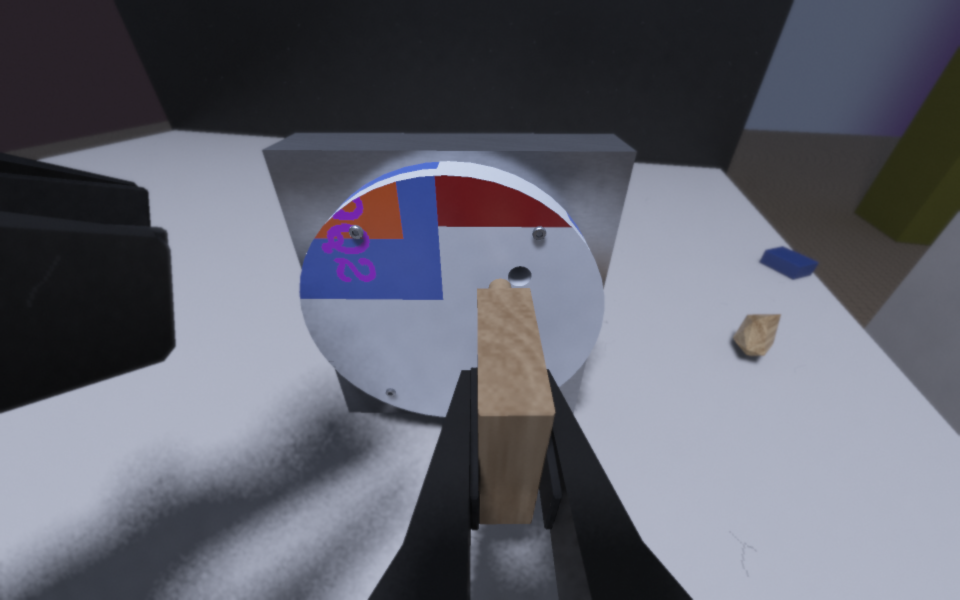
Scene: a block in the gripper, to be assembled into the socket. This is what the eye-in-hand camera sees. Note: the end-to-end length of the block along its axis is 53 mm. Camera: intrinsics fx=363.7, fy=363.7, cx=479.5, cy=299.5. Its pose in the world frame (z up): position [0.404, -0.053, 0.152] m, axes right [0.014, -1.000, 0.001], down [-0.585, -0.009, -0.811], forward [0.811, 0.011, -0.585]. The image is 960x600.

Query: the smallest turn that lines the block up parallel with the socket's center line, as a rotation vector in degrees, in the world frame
[0, 2, -1]
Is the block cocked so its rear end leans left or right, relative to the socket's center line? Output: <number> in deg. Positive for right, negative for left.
1
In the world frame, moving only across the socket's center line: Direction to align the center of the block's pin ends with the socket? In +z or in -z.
+z
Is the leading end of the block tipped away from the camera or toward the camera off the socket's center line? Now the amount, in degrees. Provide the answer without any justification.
toward, 2 deg
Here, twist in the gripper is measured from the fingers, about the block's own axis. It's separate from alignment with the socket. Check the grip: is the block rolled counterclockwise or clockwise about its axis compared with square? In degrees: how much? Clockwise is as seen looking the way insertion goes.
0 deg
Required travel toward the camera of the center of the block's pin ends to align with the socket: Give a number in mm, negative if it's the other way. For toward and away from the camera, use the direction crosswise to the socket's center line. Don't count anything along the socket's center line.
1
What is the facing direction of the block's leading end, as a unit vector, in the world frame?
[1.00, 0.03, 0.04]
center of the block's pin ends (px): (498, 325)
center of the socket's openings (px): (516, 315)
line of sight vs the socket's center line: 39 deg
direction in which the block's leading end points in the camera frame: [-0.01, -0.62, 0.79]
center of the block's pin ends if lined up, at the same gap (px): (517, 322)
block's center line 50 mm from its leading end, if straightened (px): (504, 463)
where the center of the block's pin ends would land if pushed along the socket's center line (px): (497, 318)
